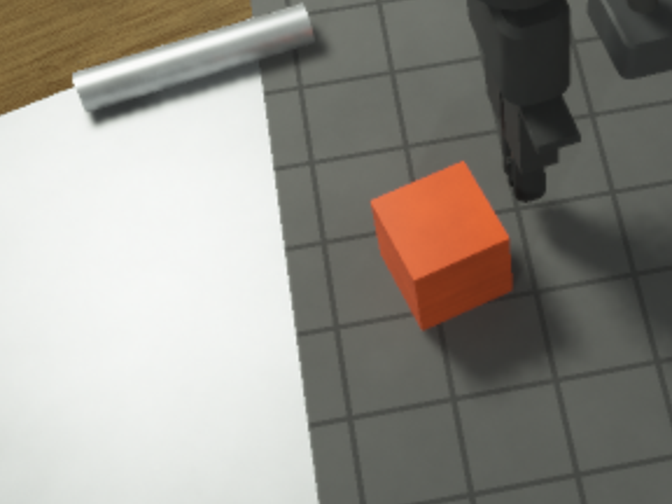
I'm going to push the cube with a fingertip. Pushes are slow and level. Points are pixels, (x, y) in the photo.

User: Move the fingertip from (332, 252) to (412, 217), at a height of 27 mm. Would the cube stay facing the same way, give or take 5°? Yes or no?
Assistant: No
